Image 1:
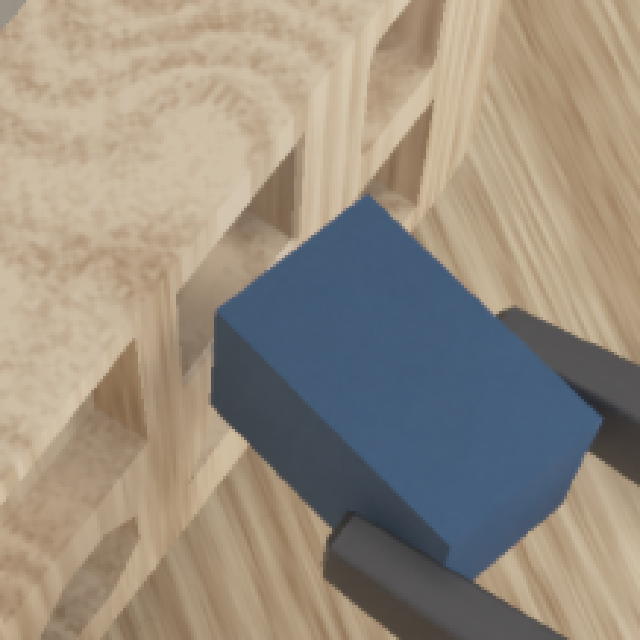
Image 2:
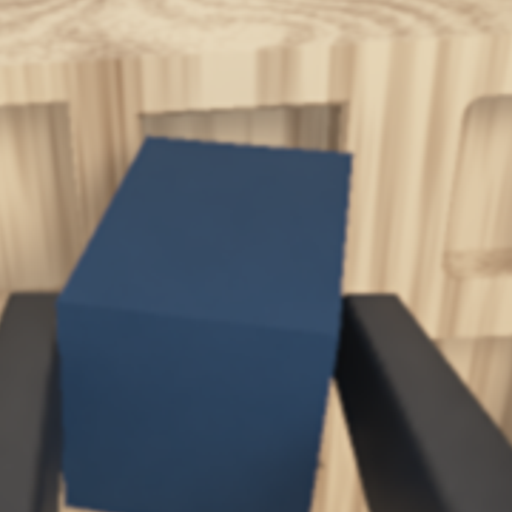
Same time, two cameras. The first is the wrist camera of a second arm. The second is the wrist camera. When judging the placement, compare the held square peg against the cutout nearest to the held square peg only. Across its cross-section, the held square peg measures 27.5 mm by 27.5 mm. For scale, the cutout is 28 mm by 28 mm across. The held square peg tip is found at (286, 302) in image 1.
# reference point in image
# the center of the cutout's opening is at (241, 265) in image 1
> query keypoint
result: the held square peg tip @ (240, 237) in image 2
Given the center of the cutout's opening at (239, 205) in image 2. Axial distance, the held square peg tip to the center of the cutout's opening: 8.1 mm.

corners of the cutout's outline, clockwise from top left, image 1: (301, 139), (296, 241), (186, 382), (180, 292)
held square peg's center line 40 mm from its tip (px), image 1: (484, 500)
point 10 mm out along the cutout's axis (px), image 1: (300, 302)
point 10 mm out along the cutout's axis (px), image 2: (247, 236)
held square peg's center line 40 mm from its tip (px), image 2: (194, 402)
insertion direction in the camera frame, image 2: [0.01, -0.56, 0.83]
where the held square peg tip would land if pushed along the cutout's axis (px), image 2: (235, 212)
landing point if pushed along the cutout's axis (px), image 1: (239, 272)
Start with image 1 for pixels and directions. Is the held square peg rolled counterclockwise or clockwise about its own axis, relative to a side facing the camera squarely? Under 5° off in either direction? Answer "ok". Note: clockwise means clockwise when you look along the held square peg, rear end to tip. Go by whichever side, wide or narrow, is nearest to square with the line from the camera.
clockwise
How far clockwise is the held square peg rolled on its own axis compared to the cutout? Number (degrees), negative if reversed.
4
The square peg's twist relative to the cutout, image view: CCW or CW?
CW
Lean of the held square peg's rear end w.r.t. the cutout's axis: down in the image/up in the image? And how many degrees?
down, 12°
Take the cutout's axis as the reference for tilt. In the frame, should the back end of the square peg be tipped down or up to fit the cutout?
up
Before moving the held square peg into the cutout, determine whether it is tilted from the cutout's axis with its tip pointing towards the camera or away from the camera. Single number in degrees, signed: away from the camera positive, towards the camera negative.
5
